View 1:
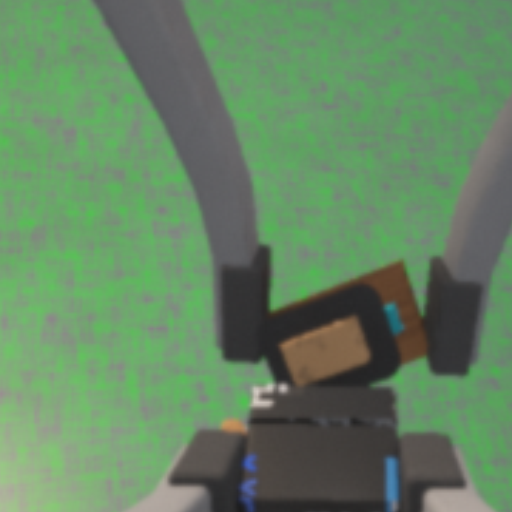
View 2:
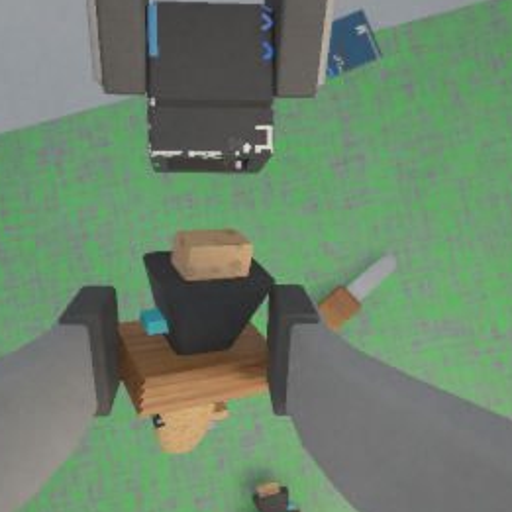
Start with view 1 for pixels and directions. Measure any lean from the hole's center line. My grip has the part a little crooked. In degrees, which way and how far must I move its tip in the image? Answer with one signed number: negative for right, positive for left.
-9°
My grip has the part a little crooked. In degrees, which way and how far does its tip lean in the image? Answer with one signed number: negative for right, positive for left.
9°
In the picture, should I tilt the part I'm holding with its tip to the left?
No
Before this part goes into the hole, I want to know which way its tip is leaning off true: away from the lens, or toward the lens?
Toward the lens
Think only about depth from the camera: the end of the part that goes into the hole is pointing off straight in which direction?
Toward the camera
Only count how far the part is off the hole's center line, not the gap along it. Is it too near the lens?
Yes
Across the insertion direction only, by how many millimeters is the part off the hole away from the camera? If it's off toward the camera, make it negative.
-3.2 mm
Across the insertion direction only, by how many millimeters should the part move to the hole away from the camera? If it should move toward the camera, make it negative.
+3.2 mm
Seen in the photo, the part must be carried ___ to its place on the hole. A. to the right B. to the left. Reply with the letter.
A
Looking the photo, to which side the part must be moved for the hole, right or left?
Right
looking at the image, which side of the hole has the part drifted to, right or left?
left
